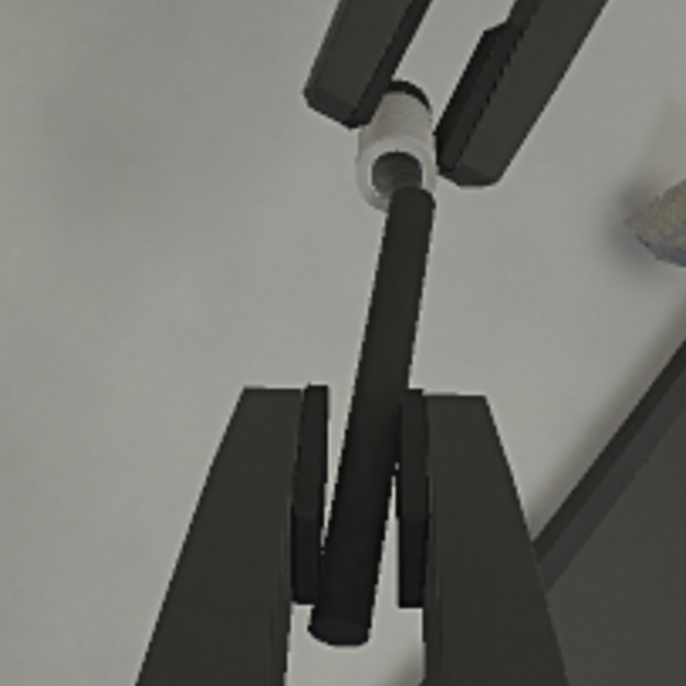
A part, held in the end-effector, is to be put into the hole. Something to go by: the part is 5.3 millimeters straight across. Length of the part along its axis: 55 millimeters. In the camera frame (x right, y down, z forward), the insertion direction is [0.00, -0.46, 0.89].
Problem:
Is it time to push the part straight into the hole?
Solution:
No. Swing the part's tail end 7.9° to the right and 18.9° nearer to the camera, pivoting on its tip. Move the part 2 mm to the left and 3 mm nearer to the camera. Then push it straight in.
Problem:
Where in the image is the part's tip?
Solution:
[412, 203]
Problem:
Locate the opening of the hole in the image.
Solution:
[396, 176]
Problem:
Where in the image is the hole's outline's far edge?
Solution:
[397, 201]
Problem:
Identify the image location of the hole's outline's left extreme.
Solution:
[370, 177]
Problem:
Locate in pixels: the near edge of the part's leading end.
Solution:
[411, 185]
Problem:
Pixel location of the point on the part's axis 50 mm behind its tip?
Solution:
[346, 585]
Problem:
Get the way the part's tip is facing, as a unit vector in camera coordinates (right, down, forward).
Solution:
[0.13, -0.72, 0.68]
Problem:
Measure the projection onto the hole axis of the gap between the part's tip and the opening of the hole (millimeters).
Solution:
1 mm
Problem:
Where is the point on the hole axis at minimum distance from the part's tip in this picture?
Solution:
[396, 179]
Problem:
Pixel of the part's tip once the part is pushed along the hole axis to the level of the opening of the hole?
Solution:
[412, 199]
